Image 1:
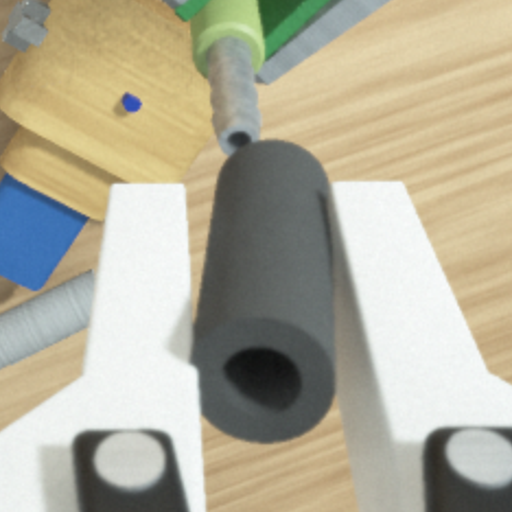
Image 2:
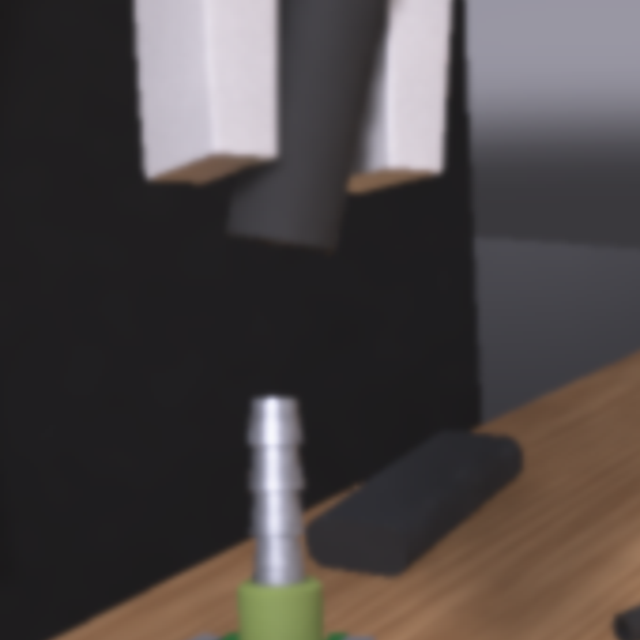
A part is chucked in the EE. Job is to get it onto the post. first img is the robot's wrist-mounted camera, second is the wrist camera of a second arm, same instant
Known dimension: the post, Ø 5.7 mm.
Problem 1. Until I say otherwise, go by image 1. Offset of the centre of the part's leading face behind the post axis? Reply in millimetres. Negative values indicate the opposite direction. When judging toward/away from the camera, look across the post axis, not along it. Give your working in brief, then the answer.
Image 1: leading end at (272, 189), post at (239, 141)
Image 2: leading end at (280, 244), post at (274, 399)
Let g be the gap along the axis, d the offset away from image 1's camera, and s the offset to the right in image 1
s ≈ 2.8 mm
In image 1 it looks 5.0 mm out along the axis: 0.56 g + 0.83 d - 0.01 s = 5.0
In image 2 it looks 15.4 mm out along the axis: 1.0 g + 0.01 d - 0.01 s = 15.4
Solving: g = 15.5 mm, d = -4.4 mm
Answer: -4.4
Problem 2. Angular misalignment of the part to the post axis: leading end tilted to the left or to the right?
Right
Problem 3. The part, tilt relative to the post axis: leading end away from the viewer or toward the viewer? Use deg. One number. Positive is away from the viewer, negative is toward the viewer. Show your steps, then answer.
Leading end at (272, 189)
30 mm back along its center line: (261, 368)
If it were straight, that would be at (308, 420)
The difference has a component of 50.1 px toward the viewer
At about 9.69 px/mm, that's 50.1 / 9.69 = 5.2 mm
Its back end leans asin(5.2 / 30) = 10° that way, so its leading end points away from the viewer
Answer: +10
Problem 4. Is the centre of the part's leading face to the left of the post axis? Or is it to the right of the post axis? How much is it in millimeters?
2.8 mm right
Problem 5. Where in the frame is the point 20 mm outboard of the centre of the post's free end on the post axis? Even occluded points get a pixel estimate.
(253, 257)
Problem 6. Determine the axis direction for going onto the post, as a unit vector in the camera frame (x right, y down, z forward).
[0.01, -0.47, 0.88]
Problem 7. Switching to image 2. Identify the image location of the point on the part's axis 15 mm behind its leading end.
(310, 97)
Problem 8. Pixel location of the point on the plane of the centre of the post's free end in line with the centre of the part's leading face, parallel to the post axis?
(281, 400)
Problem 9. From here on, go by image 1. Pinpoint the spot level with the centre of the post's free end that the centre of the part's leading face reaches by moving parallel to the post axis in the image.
(259, 105)
